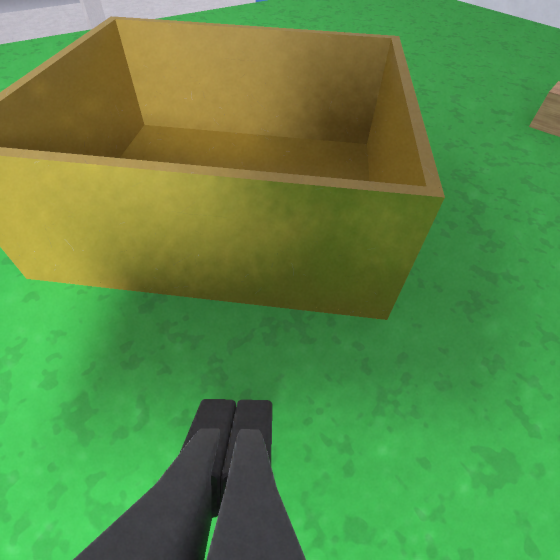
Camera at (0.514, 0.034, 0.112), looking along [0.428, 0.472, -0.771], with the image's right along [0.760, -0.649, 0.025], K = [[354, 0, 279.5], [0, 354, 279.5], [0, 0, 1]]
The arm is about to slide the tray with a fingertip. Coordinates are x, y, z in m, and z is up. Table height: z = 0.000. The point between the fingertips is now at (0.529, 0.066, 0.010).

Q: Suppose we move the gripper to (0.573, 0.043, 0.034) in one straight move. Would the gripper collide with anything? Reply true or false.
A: false

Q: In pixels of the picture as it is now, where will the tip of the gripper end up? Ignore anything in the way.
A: (426, 344)

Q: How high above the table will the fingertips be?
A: 0.034 m
